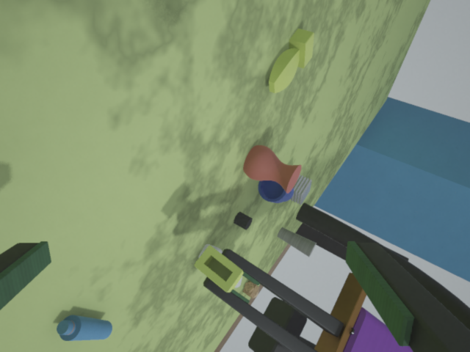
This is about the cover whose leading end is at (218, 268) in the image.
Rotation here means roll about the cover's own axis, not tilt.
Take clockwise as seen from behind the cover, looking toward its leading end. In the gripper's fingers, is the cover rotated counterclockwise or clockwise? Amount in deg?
5.2° counterclockwise

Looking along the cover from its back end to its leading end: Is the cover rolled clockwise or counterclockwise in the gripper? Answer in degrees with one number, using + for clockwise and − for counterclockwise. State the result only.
-5.2
